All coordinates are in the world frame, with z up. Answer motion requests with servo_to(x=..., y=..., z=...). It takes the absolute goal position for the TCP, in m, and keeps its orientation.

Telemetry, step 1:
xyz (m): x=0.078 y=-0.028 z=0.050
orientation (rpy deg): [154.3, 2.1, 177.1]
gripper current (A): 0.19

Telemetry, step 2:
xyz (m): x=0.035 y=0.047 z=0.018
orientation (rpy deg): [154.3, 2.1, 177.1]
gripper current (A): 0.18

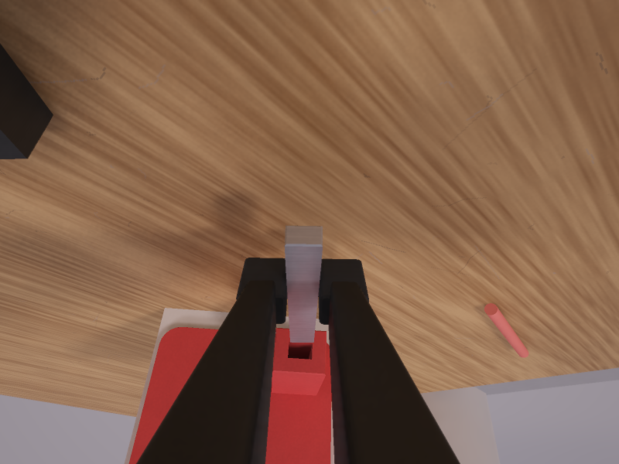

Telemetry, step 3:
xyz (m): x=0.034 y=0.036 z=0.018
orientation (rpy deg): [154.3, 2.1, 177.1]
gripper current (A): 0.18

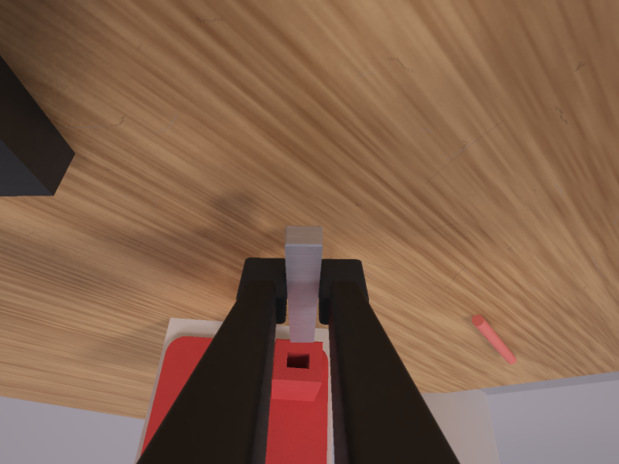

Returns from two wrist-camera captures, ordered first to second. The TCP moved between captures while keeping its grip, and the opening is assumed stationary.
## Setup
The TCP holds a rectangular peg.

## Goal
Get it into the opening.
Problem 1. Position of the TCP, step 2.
x=0.035 y=0.047 z=0.018

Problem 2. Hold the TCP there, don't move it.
servo_to(x=0.034, y=0.036, z=0.018)
